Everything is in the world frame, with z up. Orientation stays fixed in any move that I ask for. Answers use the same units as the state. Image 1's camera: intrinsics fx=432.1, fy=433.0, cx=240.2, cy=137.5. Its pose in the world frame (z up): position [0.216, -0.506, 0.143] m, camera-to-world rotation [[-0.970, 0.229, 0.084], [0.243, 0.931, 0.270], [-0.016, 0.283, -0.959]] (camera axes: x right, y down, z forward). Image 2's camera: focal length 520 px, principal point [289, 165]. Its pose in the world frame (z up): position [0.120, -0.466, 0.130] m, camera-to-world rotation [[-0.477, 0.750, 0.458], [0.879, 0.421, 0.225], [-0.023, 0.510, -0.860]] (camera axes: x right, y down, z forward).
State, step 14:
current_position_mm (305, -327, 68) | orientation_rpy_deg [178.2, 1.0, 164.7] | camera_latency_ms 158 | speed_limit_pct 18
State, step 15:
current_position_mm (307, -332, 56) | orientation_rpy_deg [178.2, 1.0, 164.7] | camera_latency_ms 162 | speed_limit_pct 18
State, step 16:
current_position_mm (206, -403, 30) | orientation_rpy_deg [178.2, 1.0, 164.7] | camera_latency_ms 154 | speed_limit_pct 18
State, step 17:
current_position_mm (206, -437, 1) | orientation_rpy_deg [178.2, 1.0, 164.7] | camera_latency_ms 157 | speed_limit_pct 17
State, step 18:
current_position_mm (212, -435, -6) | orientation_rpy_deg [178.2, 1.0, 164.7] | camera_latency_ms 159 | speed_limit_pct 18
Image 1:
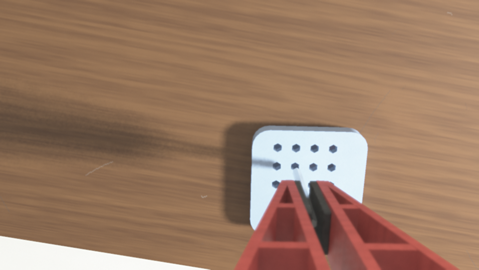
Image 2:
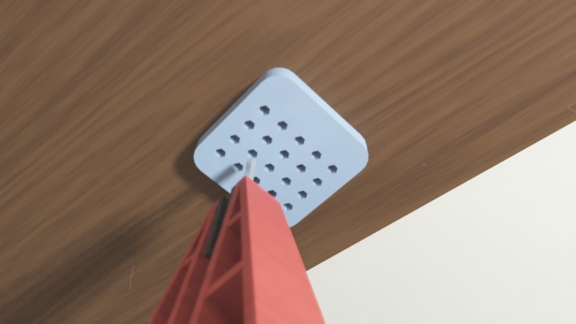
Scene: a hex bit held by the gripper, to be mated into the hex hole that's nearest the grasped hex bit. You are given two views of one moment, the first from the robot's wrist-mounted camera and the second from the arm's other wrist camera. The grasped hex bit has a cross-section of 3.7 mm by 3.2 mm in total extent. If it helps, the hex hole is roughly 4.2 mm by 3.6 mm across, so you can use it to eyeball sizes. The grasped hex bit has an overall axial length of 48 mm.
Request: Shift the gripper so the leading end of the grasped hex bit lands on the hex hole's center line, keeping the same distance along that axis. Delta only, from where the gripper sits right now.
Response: (0, 0, 0)
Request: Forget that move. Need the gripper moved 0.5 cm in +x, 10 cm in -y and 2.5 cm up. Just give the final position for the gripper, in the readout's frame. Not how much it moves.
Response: (217, -535, 19)
